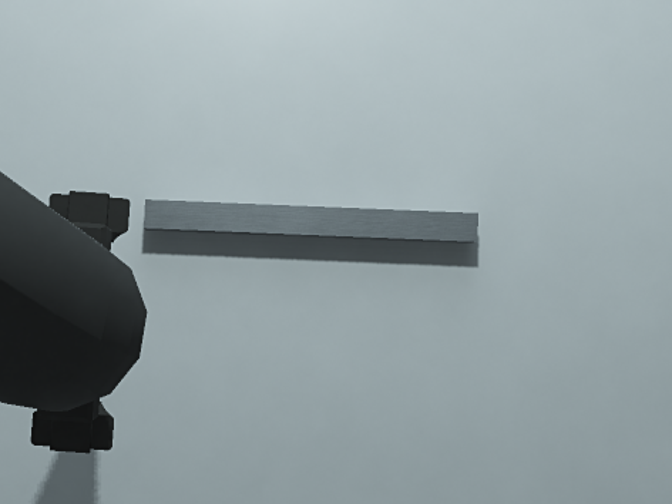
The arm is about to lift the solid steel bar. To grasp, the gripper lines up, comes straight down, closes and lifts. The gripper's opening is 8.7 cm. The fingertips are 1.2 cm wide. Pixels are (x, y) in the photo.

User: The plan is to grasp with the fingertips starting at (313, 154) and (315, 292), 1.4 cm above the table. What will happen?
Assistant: It's held firmly, and lifts cleanly.
